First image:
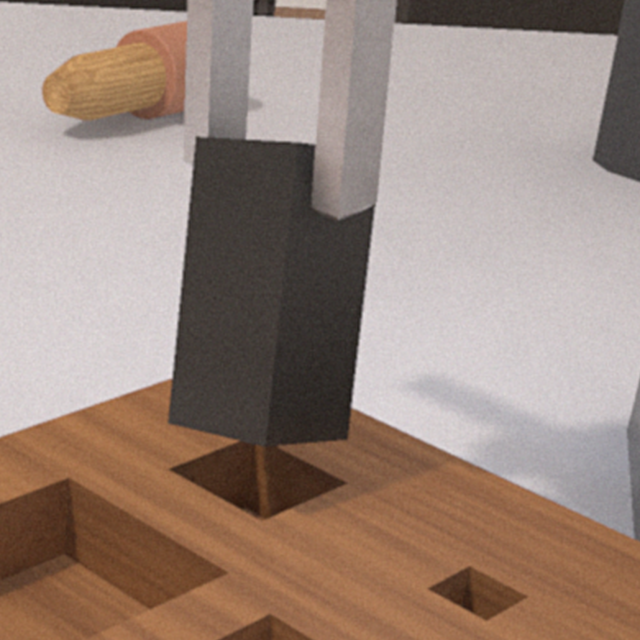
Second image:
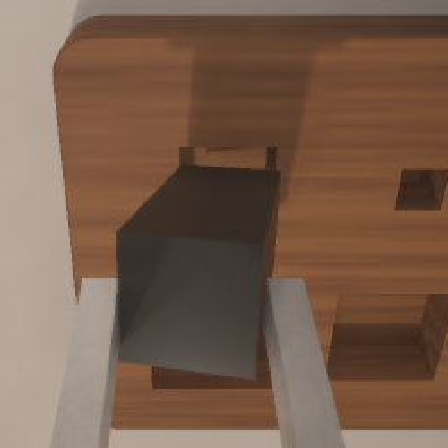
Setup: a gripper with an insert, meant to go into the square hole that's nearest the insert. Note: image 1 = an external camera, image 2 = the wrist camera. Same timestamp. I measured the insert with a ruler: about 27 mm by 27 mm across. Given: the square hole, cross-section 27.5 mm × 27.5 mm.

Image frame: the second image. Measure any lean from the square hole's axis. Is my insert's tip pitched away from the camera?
Yes.
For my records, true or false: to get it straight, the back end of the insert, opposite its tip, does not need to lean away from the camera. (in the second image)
False
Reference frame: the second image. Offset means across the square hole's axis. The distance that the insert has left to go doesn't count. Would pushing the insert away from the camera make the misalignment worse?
Yes
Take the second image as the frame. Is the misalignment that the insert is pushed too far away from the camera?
Yes
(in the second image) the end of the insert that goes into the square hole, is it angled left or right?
right
